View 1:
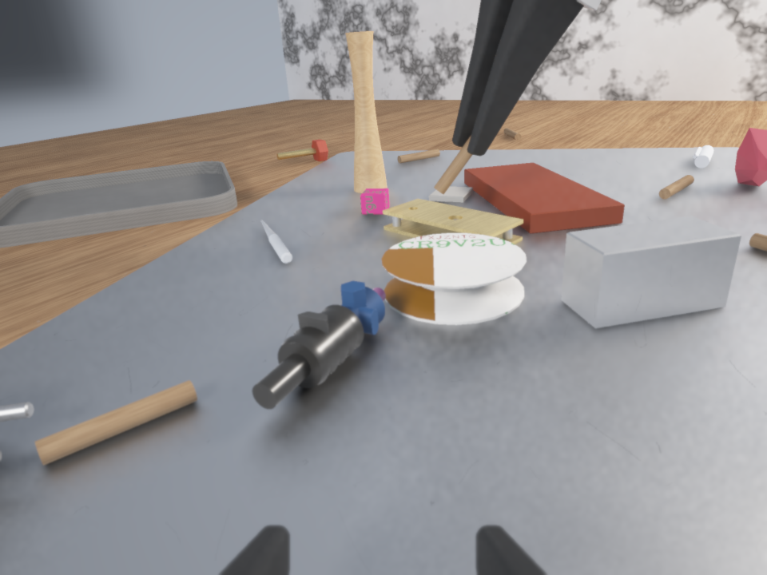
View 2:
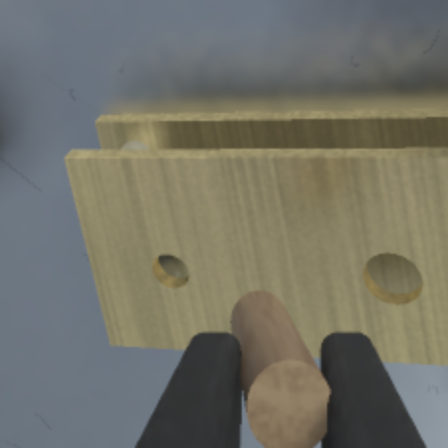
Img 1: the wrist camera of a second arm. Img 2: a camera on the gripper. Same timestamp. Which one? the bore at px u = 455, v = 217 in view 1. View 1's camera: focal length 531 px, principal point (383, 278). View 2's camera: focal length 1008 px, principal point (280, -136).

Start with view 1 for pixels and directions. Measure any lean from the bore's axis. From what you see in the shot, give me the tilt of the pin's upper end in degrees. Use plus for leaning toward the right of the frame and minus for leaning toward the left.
37°
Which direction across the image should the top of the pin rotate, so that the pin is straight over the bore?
Left
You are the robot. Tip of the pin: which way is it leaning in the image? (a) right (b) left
b
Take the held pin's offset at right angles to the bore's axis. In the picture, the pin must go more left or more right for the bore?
More right
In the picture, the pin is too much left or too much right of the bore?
Too much left
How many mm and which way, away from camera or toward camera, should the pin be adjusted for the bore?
11 mm toward the camera.
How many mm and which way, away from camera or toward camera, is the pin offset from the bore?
11 mm away from the camera.
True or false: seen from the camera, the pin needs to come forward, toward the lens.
True
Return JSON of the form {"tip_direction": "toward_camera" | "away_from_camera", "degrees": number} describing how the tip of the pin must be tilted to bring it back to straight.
{"tip_direction": "away_from_camera", "degrees": 9}
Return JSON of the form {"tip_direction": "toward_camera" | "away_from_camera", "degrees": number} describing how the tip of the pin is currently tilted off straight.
{"tip_direction": "toward_camera", "degrees": 9}
